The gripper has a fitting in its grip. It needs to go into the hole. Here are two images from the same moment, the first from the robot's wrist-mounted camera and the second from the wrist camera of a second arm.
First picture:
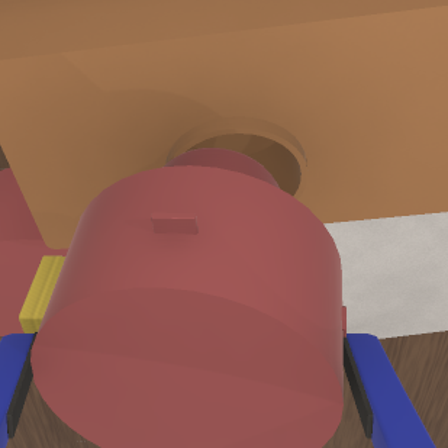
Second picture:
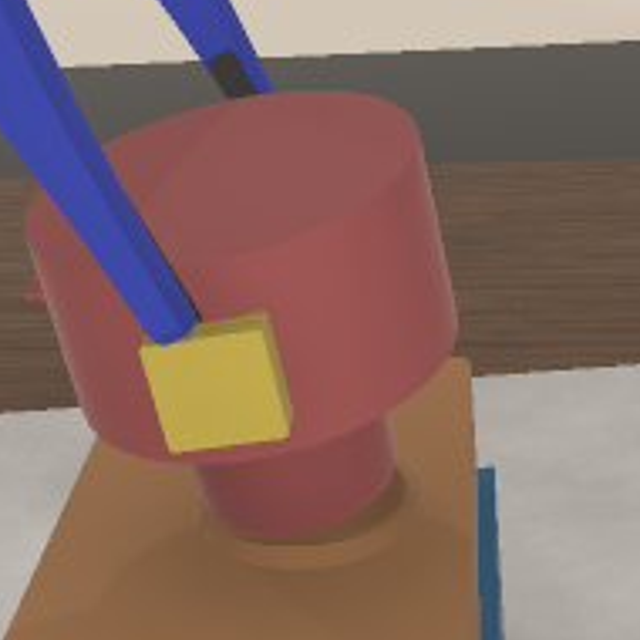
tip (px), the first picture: (217, 195)
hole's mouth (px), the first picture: (236, 179)
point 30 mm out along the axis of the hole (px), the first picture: (243, 292)
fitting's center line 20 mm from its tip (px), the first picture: (205, 263)
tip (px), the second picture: (300, 478)
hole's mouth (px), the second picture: (309, 494)
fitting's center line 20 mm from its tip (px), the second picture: (269, 361)
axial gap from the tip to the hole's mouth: 5 mm
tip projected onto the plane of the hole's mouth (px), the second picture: (303, 507)
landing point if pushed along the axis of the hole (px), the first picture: (217, 179)
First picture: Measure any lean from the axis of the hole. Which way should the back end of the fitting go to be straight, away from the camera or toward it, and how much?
Away from the camera, 6.3 degrees.
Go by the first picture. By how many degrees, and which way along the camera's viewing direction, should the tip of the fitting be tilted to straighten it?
6.3° toward the camera
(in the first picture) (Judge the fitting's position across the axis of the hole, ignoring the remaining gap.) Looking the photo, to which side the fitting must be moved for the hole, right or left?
Right
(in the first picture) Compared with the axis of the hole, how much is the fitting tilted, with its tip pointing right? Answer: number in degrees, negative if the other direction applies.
8.2
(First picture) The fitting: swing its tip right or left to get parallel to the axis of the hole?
left
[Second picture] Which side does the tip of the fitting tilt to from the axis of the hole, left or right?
right
